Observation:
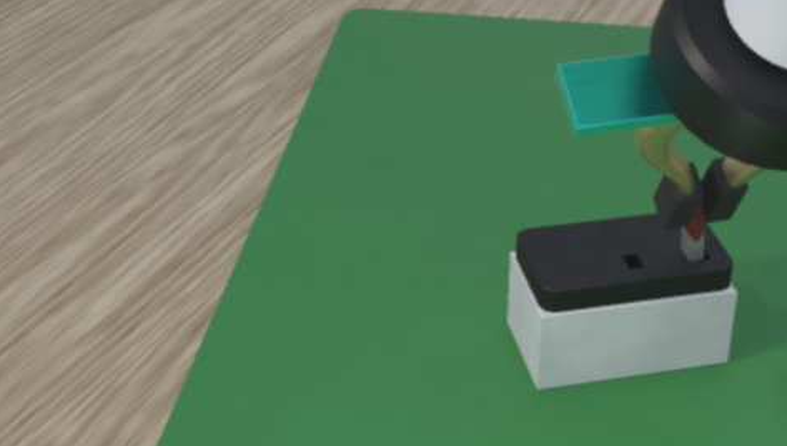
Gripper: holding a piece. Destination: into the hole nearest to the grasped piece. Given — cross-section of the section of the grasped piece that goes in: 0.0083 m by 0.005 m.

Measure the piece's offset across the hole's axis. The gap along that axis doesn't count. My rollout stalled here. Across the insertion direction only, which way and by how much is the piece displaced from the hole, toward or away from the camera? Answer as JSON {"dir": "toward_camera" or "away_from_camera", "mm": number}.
{"dir": "toward_camera", "mm": 2}

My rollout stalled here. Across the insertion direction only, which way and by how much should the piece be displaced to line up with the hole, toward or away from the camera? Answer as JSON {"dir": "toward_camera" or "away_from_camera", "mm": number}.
{"dir": "away_from_camera", "mm": 2}

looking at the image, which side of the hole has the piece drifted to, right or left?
left

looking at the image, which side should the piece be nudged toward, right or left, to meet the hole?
right

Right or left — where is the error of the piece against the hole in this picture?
Left

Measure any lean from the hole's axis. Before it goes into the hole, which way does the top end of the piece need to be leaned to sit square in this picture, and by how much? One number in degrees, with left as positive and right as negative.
-6.9°
